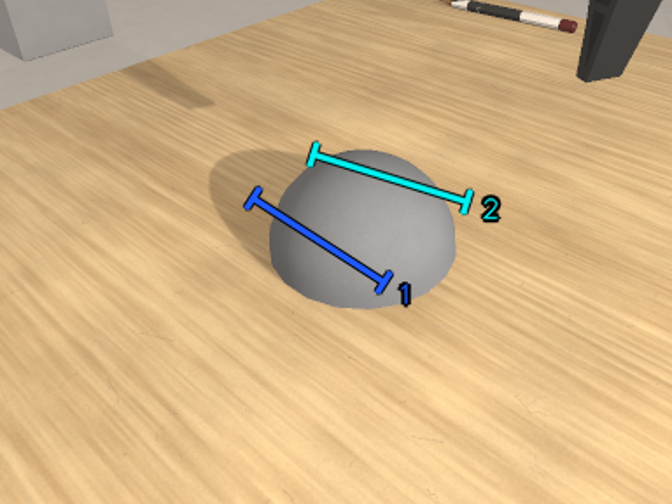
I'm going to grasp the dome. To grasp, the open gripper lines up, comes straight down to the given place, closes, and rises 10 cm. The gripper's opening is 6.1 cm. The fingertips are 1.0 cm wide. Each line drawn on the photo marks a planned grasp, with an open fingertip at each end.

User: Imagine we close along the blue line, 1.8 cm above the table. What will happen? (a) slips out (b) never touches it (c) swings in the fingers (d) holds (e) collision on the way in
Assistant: a
